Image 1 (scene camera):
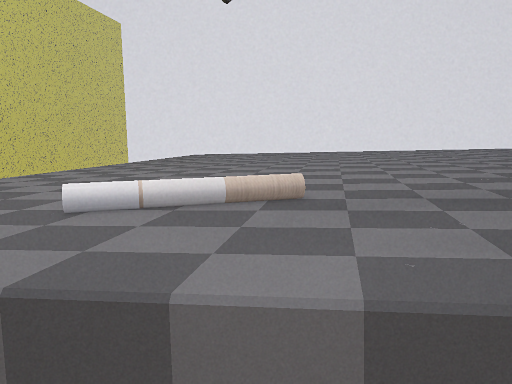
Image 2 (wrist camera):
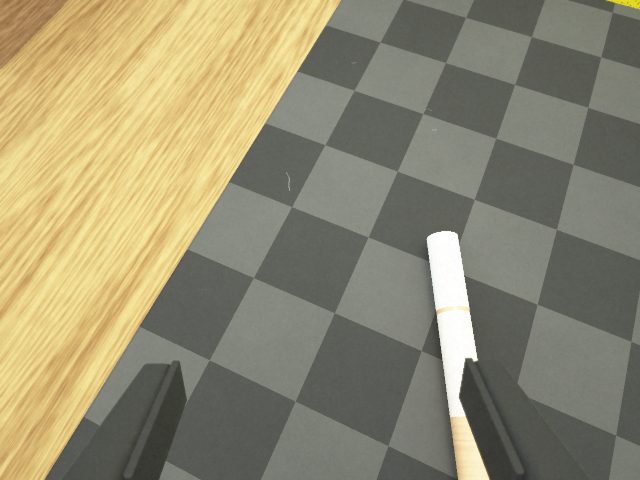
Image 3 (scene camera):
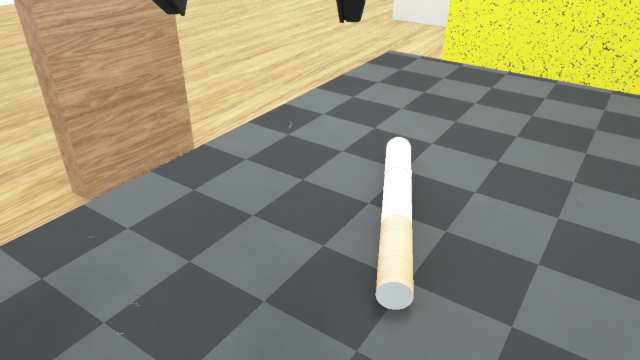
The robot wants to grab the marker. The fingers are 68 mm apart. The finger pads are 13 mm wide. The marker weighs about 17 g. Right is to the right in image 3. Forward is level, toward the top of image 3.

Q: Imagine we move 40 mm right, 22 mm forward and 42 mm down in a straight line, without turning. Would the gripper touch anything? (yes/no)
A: no
